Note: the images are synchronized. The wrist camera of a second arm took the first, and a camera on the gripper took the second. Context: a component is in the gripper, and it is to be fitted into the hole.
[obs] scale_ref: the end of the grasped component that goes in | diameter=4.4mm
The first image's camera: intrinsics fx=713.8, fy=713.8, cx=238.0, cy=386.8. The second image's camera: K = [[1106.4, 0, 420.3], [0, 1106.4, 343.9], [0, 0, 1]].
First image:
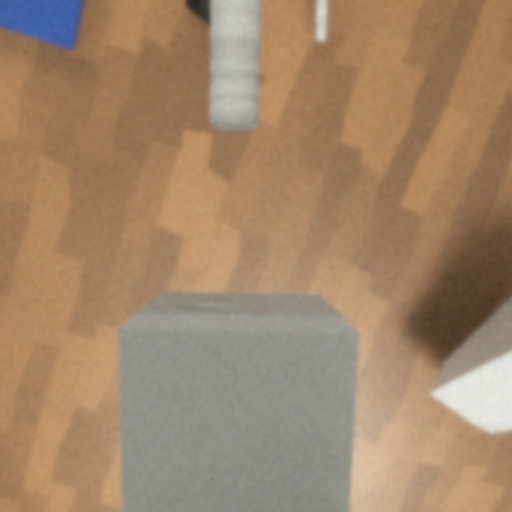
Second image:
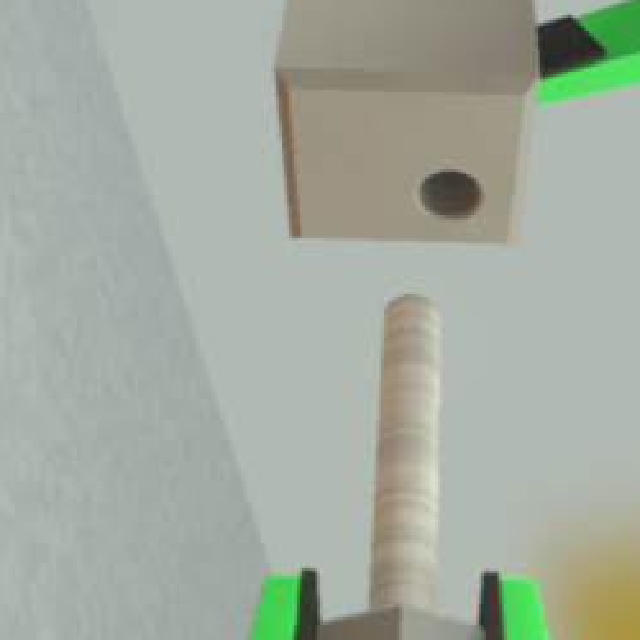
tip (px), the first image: [234, 127]
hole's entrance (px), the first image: [208, 306]
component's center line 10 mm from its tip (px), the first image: [236, 7]
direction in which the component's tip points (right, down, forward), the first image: [-0.02, 0.98, 0.22]
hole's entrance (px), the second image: [448, 196]
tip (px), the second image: [411, 310]
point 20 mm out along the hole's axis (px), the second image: [448, 367]
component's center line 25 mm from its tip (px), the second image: [402, 593]
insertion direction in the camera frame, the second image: [0.02, -0.77, 0.64]
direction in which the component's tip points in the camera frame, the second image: [0.02, -0.77, 0.64]
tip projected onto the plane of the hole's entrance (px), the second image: [416, 179]
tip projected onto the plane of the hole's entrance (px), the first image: [231, 303]
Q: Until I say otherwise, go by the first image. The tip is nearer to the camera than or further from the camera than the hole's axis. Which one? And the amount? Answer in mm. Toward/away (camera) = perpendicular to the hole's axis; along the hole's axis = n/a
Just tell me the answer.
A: further, 2.9 mm
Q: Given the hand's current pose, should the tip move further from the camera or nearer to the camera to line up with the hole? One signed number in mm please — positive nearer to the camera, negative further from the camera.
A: 2.9
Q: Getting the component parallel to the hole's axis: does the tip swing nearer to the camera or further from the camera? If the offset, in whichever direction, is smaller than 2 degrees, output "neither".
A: neither
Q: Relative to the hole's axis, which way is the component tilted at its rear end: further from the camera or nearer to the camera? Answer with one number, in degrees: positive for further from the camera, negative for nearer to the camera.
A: 0
